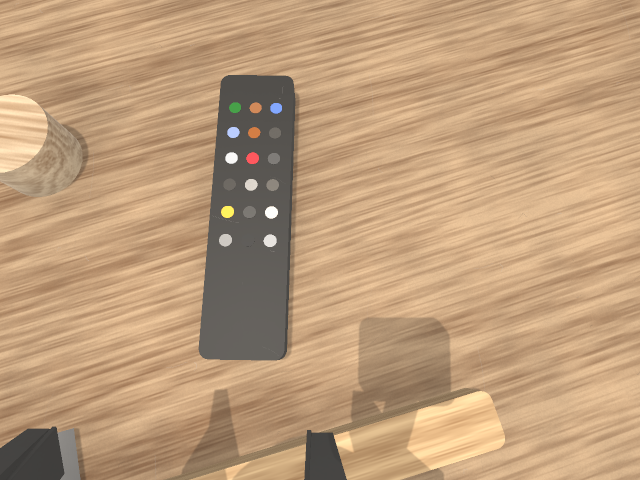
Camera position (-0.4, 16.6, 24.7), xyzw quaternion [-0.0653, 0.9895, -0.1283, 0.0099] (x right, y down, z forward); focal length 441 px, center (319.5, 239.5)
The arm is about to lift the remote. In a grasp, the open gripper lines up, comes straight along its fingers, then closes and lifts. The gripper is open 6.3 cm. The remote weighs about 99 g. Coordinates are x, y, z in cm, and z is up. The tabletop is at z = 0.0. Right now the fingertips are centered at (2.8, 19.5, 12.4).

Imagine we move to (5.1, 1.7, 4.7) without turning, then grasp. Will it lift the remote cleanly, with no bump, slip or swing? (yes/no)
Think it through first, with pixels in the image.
Open fingertips: (195, 52) and (314, 53)
Their height above the table: 4.7 cm
Way in: clear.
Between the pads: nothing. They close 5.2 cm to the side of it.
Answer: no

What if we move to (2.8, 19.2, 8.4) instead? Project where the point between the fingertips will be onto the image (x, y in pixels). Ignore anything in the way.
(220, 419)

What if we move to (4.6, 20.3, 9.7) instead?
(148, 453)

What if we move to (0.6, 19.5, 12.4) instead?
(269, 464)
